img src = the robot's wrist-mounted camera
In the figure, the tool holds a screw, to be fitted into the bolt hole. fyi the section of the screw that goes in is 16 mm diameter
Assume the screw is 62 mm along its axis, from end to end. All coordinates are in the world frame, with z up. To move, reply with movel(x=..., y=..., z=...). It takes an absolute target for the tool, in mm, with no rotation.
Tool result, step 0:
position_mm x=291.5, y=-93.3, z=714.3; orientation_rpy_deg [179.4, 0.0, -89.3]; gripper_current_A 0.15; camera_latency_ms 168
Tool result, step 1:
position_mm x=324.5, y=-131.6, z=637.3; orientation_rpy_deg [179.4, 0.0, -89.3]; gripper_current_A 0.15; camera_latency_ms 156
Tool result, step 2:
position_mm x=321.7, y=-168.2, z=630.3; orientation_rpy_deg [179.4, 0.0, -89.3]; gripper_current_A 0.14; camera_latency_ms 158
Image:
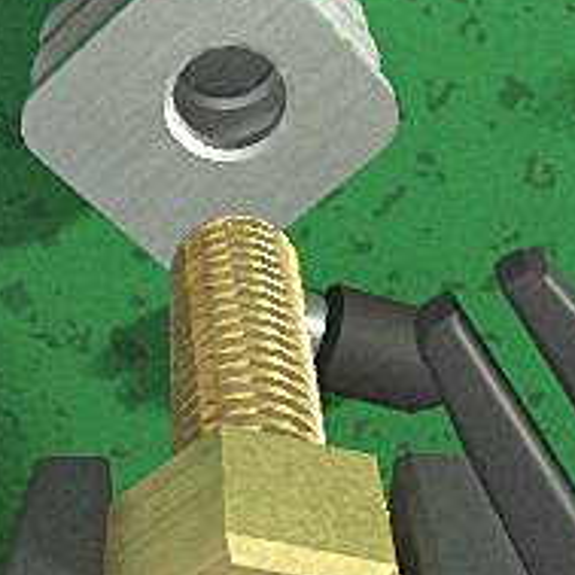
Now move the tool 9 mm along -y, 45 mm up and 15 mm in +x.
movel(x=336.7, y=-177.2, z=675.3)

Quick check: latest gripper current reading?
0.14 A

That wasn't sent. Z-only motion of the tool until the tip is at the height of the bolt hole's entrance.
movel(x=321.7, y=-168.2, z=591.8)

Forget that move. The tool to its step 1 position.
movel(x=324.5, y=-131.6, z=637.3)
